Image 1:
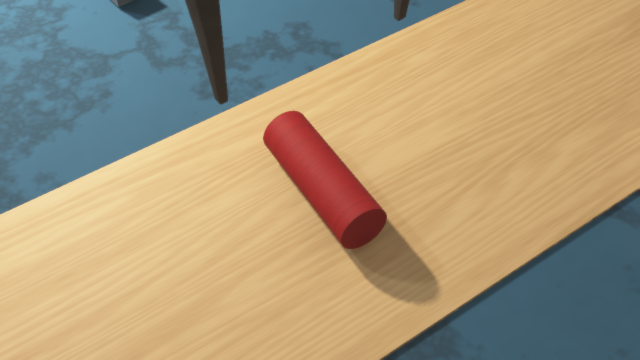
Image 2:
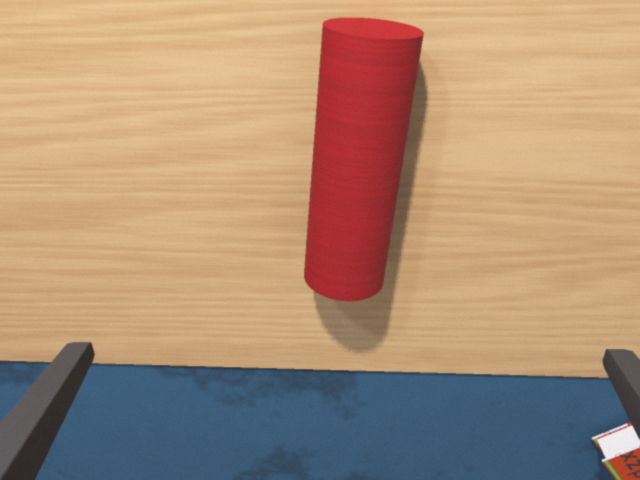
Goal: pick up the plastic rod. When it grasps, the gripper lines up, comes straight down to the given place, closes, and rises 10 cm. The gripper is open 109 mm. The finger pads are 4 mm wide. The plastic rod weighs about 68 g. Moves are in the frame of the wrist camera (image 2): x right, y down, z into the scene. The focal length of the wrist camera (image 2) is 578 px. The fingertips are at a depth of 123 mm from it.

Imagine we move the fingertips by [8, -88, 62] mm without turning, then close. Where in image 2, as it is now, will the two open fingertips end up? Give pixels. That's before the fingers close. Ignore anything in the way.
[193, 42] and [533, 39]

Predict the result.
It's held firmly, and lifts cleanly.

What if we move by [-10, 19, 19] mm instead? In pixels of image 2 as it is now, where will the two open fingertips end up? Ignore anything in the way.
[85, 410] and [525, 418]

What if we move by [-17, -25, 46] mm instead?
[98, 233] and [468, 235]

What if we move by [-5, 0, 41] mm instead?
[132, 321] and [514, 325]
